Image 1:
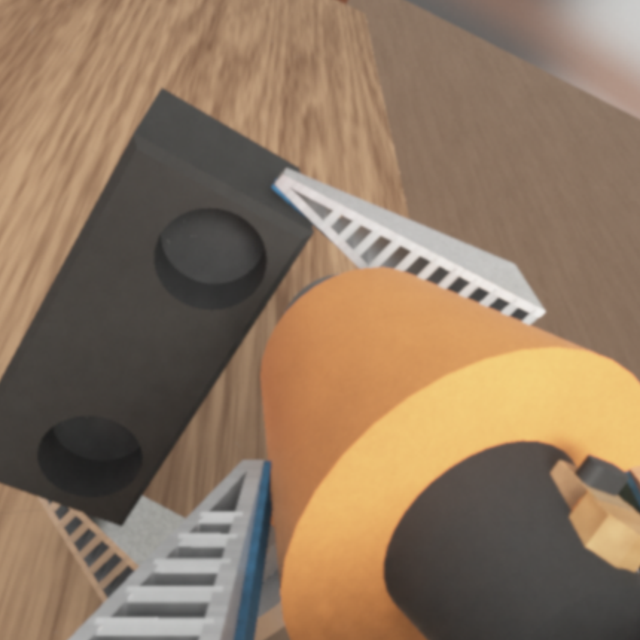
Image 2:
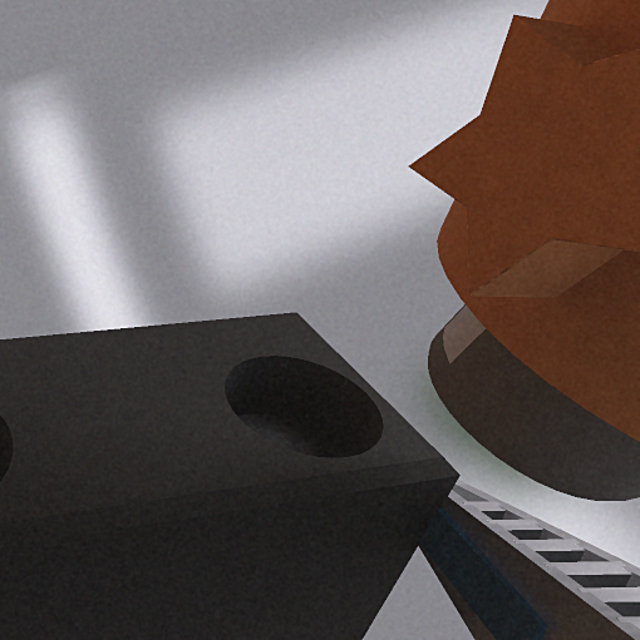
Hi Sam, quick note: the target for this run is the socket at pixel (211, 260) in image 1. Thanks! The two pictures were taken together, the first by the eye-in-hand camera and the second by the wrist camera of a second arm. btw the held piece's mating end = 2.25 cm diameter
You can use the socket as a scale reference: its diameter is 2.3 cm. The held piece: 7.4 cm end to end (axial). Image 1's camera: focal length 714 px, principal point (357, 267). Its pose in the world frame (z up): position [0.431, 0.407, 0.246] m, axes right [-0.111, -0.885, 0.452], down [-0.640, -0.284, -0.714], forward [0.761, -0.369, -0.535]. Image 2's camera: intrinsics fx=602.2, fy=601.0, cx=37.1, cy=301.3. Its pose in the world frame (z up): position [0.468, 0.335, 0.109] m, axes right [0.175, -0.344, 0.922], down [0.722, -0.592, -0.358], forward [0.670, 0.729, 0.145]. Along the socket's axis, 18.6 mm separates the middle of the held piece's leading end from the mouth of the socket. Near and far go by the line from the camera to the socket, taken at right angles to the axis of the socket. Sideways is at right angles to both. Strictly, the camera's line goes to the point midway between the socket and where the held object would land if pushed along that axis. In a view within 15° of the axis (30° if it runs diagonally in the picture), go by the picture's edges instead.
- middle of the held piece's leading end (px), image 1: (333, 324)
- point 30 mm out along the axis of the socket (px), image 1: (202, 331)
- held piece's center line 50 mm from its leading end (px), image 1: (463, 502)
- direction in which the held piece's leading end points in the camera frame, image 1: [-0.37, -0.41, 0.84]
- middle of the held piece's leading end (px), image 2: (528, 408)
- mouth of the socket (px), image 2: (301, 401)
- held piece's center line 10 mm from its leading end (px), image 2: (604, 347)
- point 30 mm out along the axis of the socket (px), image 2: (364, 224)
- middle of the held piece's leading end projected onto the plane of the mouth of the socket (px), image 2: (458, 520)
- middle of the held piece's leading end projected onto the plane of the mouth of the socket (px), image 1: (324, 283)

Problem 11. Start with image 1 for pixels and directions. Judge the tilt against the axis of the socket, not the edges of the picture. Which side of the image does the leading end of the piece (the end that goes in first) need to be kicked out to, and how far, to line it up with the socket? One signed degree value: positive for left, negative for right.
-14.0°

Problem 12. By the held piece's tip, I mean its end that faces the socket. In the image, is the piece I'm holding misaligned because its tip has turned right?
No

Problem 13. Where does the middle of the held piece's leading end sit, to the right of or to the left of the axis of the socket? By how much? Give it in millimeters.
right, 23.4 mm

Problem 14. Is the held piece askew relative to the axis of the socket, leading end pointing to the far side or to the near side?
near side

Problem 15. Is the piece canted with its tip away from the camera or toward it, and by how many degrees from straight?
Tip toward the camera, 1.7°

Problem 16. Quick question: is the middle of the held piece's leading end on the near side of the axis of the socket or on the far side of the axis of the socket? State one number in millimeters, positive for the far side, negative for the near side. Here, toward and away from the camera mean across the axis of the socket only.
6.8

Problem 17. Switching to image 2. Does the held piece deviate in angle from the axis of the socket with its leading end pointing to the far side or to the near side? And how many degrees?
far side, 3.1°

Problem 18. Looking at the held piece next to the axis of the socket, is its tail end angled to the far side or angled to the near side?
near side

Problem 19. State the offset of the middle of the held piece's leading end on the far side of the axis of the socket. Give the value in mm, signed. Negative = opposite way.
-9.1
